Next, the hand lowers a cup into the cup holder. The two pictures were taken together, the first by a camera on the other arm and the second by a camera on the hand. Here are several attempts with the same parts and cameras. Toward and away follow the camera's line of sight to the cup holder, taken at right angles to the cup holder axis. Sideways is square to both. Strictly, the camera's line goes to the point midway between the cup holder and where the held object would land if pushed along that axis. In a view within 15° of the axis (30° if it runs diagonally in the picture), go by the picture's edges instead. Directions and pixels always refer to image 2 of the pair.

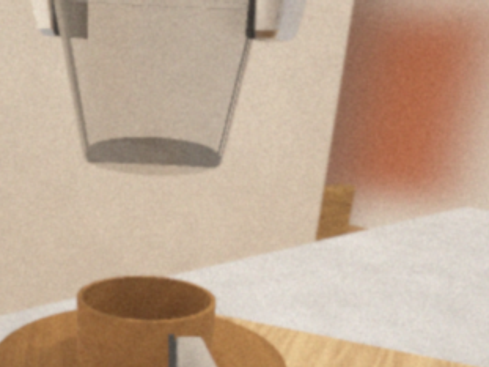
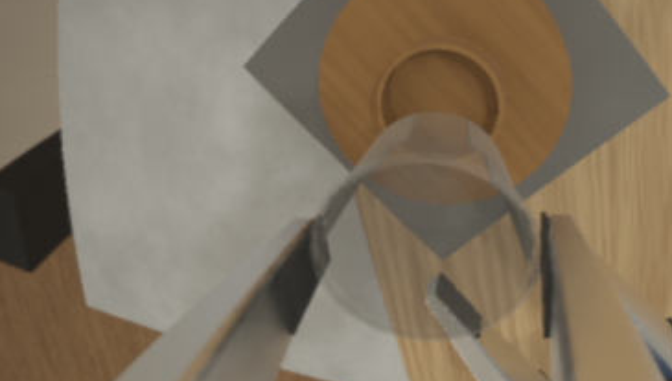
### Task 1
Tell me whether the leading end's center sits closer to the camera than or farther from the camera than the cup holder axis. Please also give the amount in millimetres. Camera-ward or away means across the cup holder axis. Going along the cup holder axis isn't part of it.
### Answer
3.7 mm farther
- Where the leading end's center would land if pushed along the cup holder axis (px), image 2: [451, 123]
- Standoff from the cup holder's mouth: 40.1 mm

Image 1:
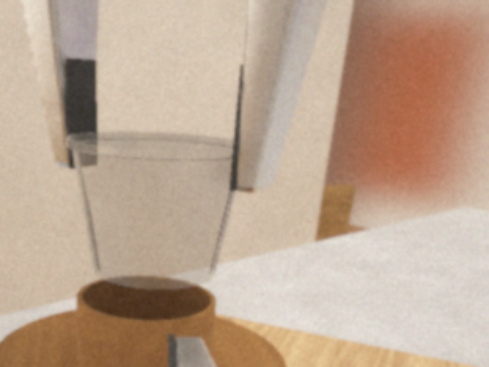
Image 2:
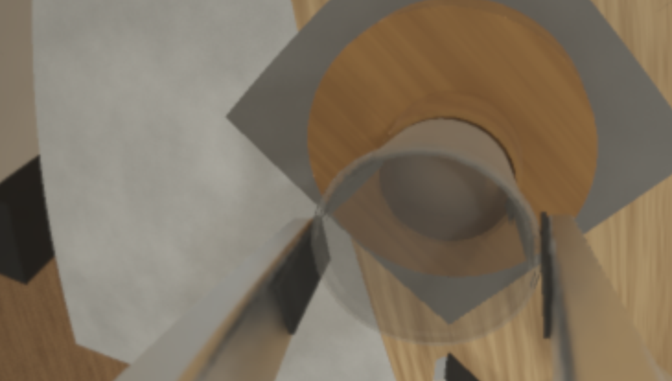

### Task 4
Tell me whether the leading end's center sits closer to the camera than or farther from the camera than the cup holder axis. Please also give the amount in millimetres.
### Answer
3.0 mm closer
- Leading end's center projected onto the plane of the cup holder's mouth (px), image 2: [447, 171]
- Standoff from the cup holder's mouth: 7.5 mm
